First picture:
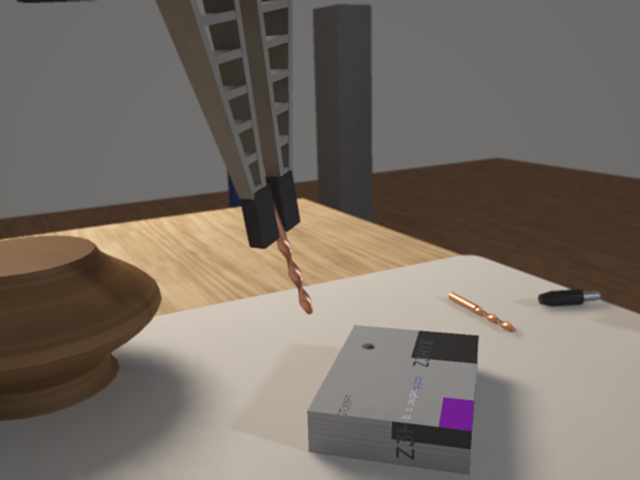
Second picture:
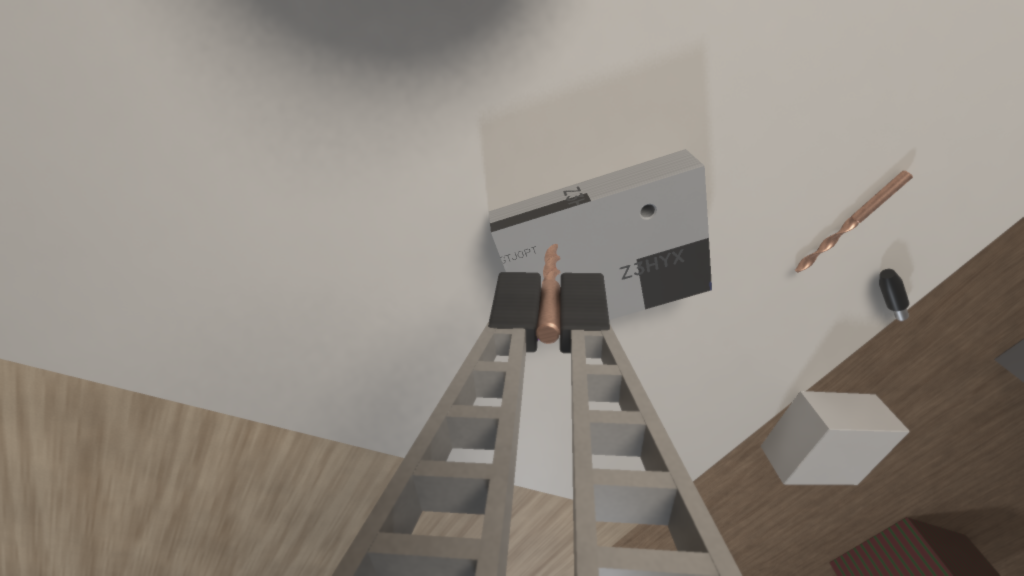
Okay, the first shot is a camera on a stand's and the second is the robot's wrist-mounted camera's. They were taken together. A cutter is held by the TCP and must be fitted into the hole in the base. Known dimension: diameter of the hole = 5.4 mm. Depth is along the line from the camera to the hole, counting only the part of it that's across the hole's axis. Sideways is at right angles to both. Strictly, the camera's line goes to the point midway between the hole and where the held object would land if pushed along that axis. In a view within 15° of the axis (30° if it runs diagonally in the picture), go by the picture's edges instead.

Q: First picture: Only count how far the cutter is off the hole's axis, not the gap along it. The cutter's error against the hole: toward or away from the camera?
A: Toward
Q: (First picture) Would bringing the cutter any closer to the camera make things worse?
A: Yes
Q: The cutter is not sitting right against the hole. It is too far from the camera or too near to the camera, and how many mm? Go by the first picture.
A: Too near to the camera, by 32.6 mm.
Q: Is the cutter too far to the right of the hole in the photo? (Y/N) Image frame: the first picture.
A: N
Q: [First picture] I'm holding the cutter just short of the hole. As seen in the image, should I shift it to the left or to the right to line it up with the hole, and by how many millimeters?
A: To the right, 23.8 mm
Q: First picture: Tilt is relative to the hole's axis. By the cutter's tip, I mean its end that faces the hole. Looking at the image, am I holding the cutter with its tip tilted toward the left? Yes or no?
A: No
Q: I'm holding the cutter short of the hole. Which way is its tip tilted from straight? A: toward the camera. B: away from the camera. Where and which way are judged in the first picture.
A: B
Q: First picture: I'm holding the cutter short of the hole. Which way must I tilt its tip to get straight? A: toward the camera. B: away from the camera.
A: A
